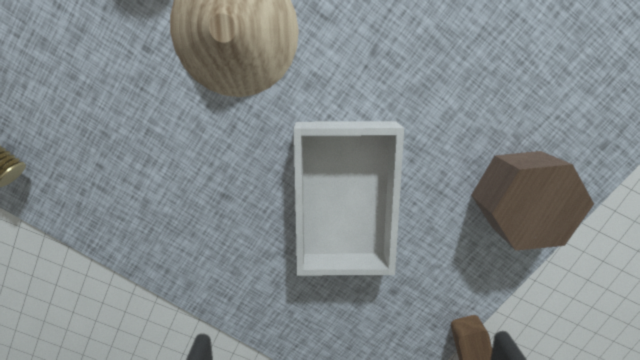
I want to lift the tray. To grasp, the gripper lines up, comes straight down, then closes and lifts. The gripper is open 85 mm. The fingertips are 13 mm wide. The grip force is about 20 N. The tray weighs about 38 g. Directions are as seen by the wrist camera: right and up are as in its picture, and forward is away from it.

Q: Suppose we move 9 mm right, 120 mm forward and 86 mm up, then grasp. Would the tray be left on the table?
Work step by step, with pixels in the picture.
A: Open fingertips: (281, 123) and (419, 123)
Their height above the table: 5 mm
Way in: clear.
The fingers overlap it by 19 mm from their tips.
Width at the pads: 61 mm
Once gripped, the pads press on it head-on.
Weight: about 38 g
Center of mass: (345, 197), 45 mm horizontally from the middle of where it's gripped
The pads can hold that.
Answer: No

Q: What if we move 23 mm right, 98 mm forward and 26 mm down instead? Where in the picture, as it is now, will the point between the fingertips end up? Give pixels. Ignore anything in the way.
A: (379, 319)

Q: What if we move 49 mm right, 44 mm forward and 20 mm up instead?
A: (459, 255)

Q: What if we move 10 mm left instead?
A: (320, 349)

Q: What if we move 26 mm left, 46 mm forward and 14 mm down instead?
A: (282, 333)
